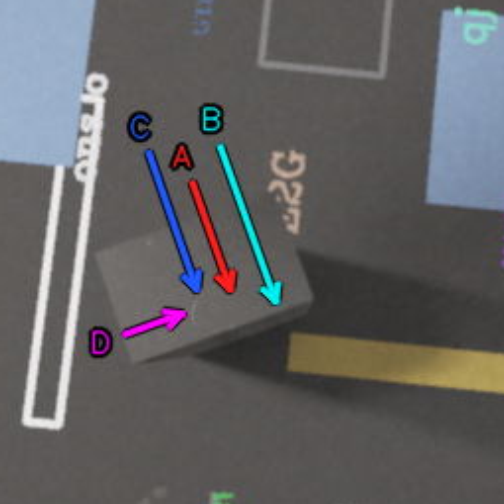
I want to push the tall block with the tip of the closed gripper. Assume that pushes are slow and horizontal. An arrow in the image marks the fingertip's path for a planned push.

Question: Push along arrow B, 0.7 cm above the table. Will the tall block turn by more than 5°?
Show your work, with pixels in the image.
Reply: The push goes from (220, 146) to (275, 301).
In the image, it goes mostly down.
The center of mass is at (223, 290). Projected to the push's height, it's at (234, 298).
The push's line passes right of the center of mass.
Pushing down, right of the center of mass, turns it clockwise.
Answer: Yes
